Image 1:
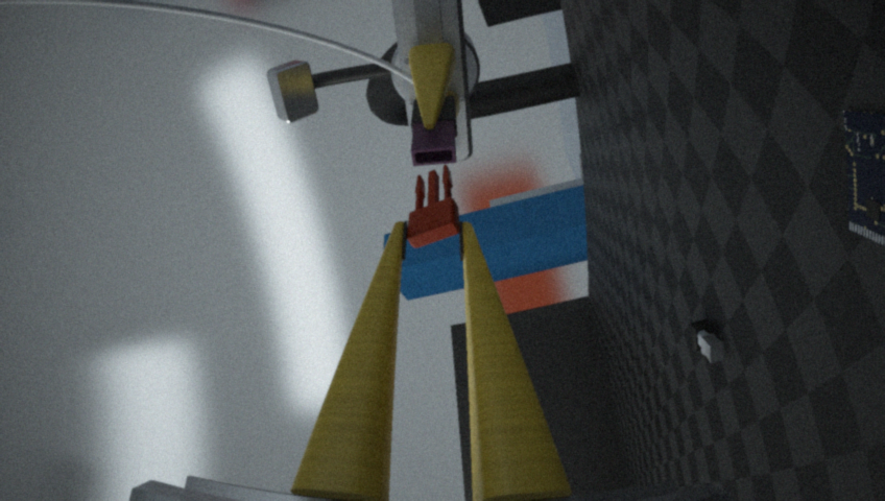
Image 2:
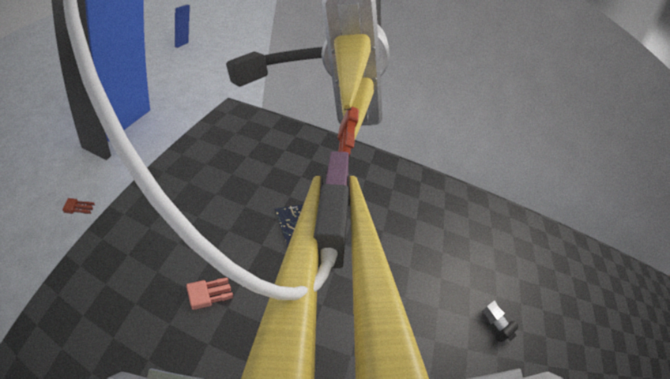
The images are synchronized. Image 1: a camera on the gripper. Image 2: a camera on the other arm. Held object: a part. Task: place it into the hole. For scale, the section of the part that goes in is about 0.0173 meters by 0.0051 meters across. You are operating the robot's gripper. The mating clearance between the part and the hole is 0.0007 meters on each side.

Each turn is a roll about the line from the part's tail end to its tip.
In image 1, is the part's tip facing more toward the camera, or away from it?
away
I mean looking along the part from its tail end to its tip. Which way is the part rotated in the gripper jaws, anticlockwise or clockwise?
anticlockwise
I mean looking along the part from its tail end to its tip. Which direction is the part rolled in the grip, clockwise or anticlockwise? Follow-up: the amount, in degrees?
27° anticlockwise
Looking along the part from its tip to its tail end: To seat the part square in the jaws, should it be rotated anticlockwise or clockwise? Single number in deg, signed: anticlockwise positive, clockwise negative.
27
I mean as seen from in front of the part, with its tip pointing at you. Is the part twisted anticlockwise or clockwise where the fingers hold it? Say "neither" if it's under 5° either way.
clockwise
